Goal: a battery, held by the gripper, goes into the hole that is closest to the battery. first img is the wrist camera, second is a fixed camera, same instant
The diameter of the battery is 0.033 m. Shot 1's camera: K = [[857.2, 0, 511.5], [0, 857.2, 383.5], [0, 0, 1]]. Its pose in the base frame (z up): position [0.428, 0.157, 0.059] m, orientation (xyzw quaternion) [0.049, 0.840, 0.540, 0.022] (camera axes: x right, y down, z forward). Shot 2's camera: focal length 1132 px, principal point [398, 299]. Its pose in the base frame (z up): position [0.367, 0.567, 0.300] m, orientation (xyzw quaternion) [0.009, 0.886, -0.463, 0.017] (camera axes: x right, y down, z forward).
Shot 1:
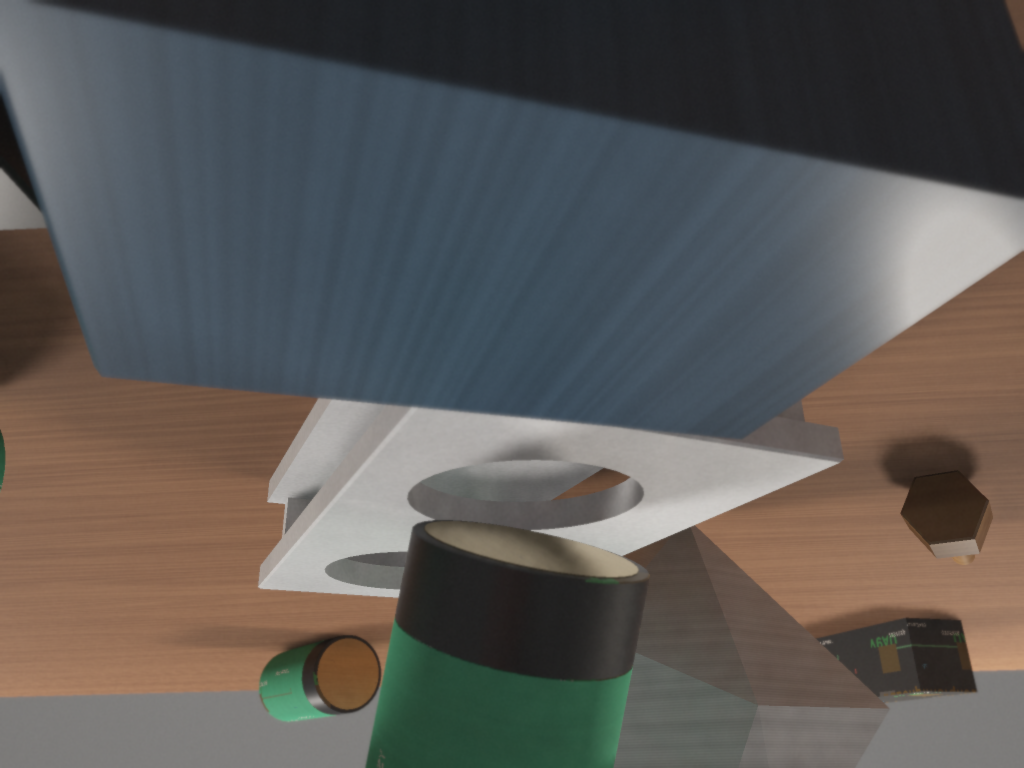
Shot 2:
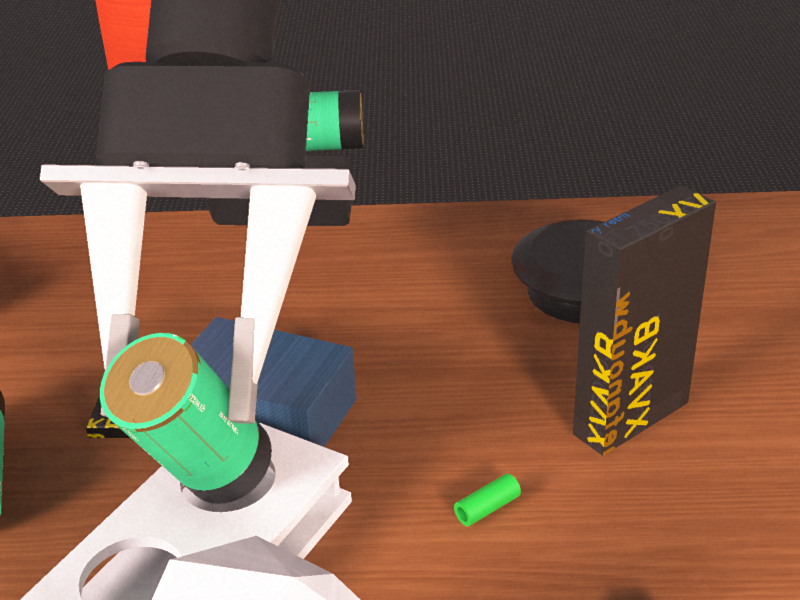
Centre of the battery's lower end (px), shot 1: [531, 546]
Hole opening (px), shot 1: [525, 499]
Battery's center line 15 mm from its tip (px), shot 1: [510, 654]
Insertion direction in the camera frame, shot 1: [-0.02, -0.91, 0.42]
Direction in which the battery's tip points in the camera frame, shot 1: [0.19, -0.98, 0.02]
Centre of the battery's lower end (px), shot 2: [228, 459]
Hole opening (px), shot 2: [228, 477]
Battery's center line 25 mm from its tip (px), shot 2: [197, 429]
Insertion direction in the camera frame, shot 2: [0.04, 0.82, 0.57]
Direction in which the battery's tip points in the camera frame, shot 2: [0.28, 0.52, 0.81]
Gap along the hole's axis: 7.2 mm
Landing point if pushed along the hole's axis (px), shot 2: [230, 474]
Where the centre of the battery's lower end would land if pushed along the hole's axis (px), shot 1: [529, 496]
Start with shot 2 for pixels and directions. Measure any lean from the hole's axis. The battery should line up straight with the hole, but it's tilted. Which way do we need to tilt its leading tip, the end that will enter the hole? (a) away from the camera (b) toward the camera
b
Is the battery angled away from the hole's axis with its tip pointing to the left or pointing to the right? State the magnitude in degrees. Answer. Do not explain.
19° right
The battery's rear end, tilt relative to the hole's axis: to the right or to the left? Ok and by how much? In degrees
19° left
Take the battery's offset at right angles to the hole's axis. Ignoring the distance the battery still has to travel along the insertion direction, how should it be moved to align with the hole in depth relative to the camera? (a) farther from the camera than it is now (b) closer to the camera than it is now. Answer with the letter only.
b
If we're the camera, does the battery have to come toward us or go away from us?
toward us
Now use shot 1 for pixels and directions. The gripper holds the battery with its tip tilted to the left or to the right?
The tip is tilted to the right.
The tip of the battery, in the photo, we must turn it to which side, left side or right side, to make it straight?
left
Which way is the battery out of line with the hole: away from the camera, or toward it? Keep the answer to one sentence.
It is out of line toward the camera.
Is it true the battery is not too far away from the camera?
Yes
